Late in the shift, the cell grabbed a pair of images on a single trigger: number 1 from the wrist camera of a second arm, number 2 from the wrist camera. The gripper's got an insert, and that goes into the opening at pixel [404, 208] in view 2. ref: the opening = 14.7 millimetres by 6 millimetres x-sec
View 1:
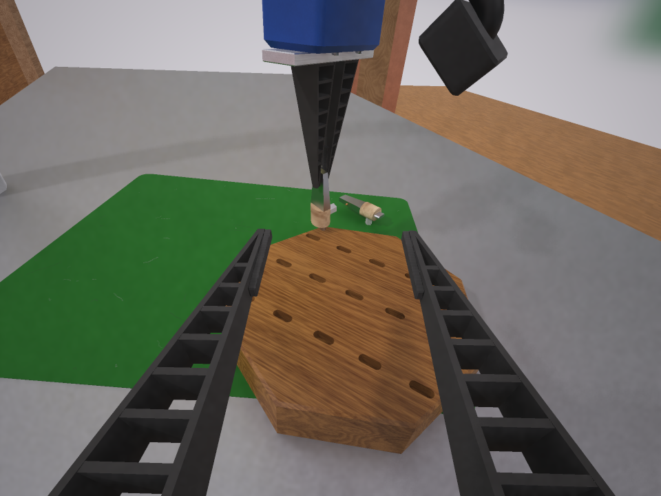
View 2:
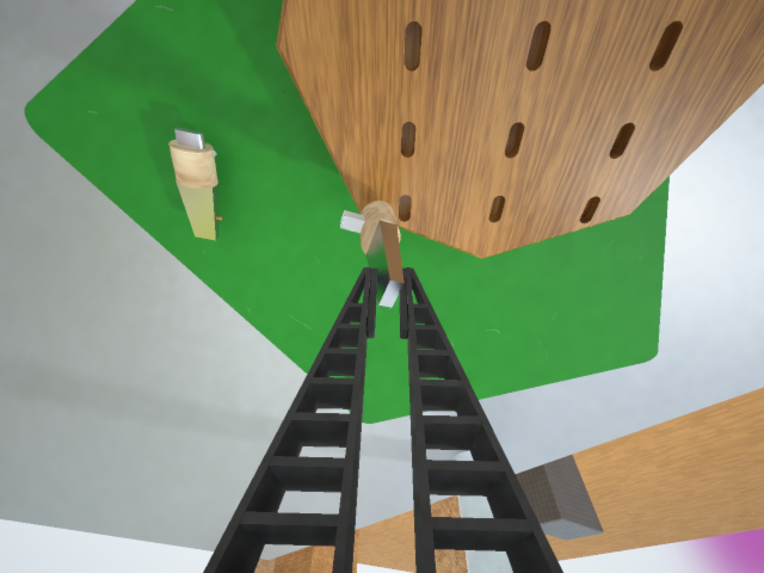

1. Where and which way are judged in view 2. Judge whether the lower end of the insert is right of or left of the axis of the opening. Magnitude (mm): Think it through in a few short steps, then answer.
Tip at (375, 212), opening at (404, 208)
Gap along the axis ≈ 2.8 mm
Pushed straight in, it lands at (375, 209)
Its miss has a component of 29.2 px left
Scale that way ≈ 1.99 px/mm
Offset = 29.2 / 1.99 = 14.7 mm
So: left, 14.7 mm
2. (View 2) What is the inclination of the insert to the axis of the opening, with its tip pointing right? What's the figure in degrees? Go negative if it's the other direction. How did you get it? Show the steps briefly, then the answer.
Tip at (375, 212)
50 mm back along its center line: (387, 275)
If it were straight, that would be at (370, 275)
The difference has a component of 17.1 px right
At about 2.64 px/mm, that's 17.1 / 2.64 = 6.5 mm
Its back end leans asin(6.5 / 50) = 7° that way, so its tip points left
So: -7
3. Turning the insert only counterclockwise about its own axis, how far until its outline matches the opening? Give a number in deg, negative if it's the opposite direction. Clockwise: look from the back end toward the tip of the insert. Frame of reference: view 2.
20
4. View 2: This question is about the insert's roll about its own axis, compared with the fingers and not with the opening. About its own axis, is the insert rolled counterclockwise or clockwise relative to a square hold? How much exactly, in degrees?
clockwise, 20°
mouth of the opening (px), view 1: (313, 237)
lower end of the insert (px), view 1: (320, 227)
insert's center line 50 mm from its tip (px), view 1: (320, 182)
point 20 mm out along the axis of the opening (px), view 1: (314, 218)
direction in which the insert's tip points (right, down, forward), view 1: [-0.03, 0.73, 0.69]
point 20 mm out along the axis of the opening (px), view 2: (406, 229)
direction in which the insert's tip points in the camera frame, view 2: [-0.11, -0.65, 0.75]
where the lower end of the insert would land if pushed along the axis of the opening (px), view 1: (320, 229)
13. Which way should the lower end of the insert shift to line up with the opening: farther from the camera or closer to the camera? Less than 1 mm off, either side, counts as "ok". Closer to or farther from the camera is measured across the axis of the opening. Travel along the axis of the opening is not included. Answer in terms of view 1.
closer
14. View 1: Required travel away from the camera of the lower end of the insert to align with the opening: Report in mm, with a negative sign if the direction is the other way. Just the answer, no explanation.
-13.2
